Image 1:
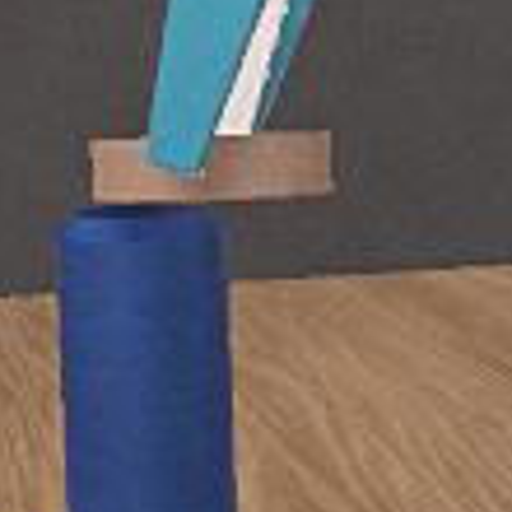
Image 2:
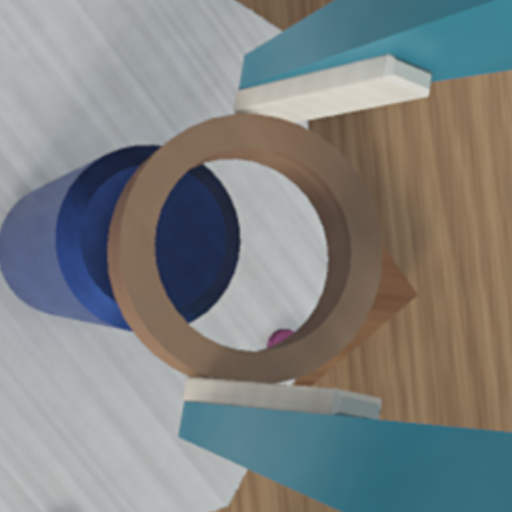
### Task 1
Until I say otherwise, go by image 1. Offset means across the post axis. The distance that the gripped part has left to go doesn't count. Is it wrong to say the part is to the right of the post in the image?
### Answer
No

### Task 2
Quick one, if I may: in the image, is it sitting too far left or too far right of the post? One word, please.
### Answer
right

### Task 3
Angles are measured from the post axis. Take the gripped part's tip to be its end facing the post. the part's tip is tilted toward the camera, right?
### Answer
yes

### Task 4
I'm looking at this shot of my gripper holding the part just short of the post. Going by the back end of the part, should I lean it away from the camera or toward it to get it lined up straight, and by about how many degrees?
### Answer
Toward the camera, 5°

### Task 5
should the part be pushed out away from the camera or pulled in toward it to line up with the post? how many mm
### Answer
pushed out away from the camera, 1.4 mm

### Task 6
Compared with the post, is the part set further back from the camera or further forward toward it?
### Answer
Further forward

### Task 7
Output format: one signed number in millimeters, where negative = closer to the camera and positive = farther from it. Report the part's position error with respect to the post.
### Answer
-1.4
